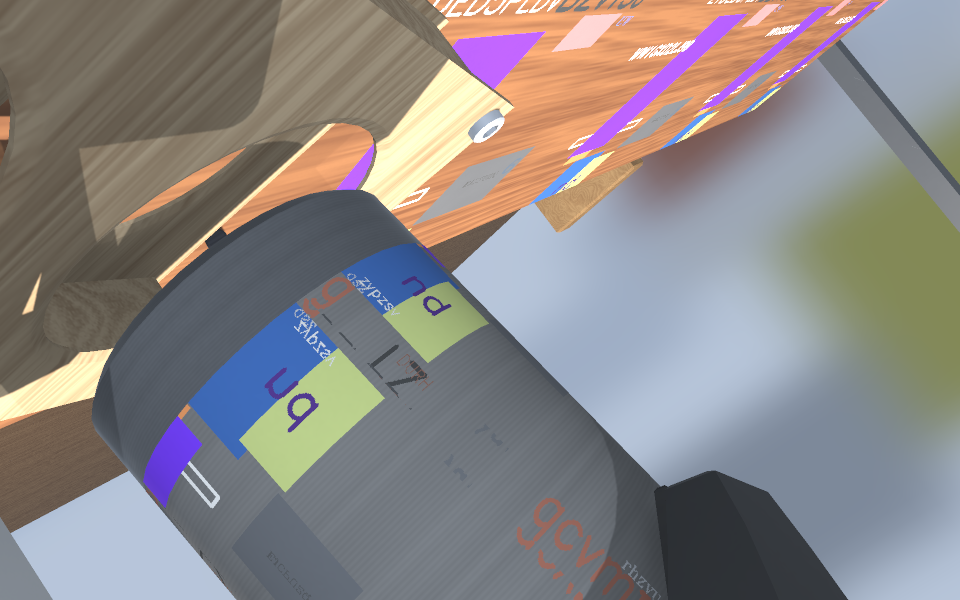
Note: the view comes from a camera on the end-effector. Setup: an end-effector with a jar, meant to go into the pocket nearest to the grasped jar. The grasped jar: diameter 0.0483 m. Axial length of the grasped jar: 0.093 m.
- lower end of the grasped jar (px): (243, 308)
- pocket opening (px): (228, 248)
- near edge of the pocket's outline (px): (188, 184)
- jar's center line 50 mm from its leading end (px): (491, 582)
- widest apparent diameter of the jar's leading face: 331 px
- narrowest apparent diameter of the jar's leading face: 116 px
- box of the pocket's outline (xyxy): [46, 128, 379, 355]
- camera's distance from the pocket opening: 12.3 cm
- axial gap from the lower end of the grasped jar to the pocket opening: 0.93 cm
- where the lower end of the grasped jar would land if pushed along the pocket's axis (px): (206, 255)
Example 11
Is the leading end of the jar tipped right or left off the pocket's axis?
left
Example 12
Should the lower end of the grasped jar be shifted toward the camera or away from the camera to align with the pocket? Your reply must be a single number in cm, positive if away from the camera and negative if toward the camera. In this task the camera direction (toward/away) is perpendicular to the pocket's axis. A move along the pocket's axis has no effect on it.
+0.26
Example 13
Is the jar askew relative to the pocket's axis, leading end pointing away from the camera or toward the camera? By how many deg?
away, 6°
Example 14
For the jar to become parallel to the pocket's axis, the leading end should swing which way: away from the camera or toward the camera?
toward
